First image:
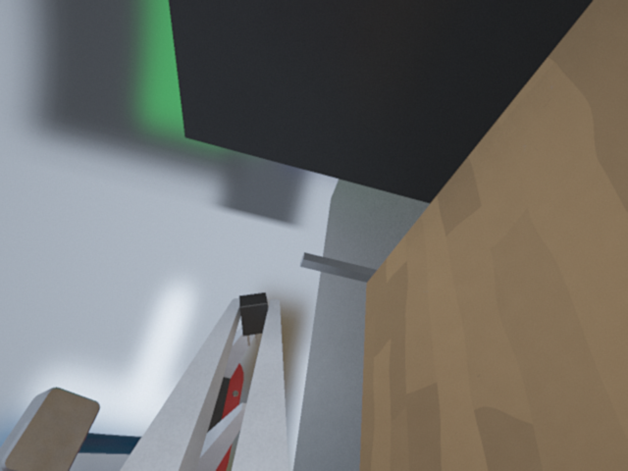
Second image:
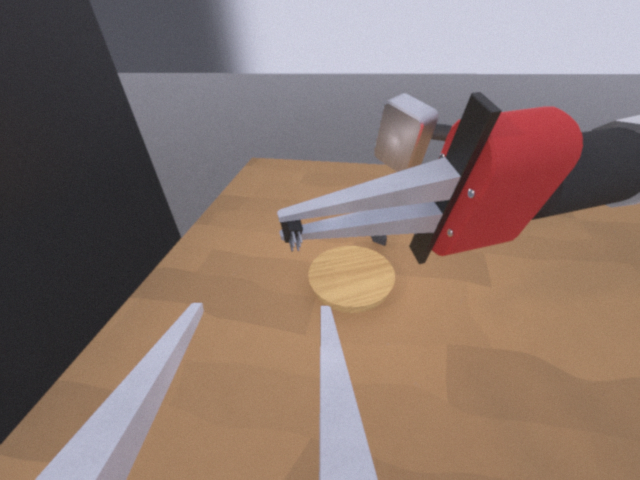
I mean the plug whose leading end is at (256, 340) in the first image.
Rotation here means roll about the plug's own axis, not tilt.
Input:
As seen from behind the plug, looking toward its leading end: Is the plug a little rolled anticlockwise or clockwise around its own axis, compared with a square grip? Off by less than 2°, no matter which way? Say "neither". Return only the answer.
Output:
Anticlockwise
